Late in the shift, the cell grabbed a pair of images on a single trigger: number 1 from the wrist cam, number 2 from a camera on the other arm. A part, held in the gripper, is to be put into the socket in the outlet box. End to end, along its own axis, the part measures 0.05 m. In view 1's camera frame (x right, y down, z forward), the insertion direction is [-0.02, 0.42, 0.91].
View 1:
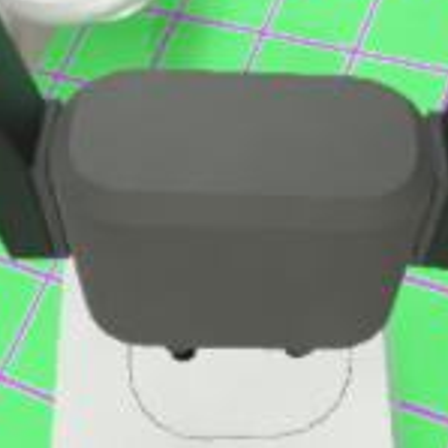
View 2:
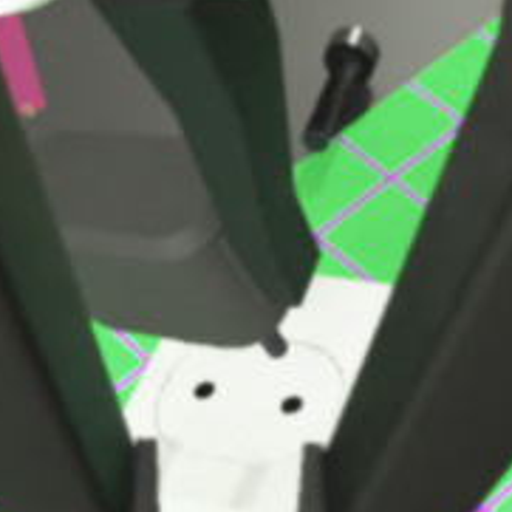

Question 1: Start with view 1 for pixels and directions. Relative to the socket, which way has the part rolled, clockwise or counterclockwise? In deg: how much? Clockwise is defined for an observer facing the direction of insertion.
clockwise, 2 degrees
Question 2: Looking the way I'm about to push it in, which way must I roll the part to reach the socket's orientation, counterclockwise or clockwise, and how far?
Counterclockwise, 2°.
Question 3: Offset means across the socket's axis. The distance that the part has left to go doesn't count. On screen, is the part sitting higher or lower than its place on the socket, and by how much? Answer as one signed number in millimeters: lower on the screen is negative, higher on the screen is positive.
-2.9 mm
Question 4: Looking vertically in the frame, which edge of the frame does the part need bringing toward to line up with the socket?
The top edge
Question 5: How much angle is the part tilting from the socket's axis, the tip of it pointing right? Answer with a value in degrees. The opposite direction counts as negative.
-2
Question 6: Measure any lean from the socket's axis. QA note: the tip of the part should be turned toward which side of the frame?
Right
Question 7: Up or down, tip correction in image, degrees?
Up 12°
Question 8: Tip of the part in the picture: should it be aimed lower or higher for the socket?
higher
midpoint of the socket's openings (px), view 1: (240, 346)
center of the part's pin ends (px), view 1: (239, 343)
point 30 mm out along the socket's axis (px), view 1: (234, 289)
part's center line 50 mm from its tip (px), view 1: (245, 129)
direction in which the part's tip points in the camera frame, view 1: [-0.06, 0.59, 0.80]
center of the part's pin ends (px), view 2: (234, 343)
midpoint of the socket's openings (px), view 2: (247, 397)
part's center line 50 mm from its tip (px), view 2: (110, 182)
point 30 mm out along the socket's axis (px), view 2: (202, 291)
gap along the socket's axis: 12.7 mm
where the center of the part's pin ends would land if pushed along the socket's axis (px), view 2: (252, 385)
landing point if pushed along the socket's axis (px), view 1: (241, 363)
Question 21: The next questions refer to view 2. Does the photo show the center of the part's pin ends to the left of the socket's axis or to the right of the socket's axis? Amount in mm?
right, 1.8 mm
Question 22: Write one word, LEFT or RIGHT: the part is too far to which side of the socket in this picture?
RIGHT
